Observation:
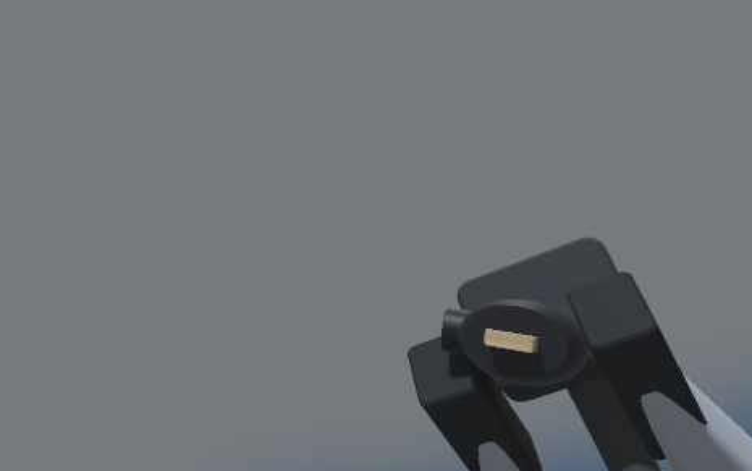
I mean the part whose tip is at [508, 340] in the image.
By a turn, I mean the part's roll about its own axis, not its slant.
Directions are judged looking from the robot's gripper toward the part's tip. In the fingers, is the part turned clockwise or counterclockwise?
Counterclockwise

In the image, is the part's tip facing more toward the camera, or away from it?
Toward
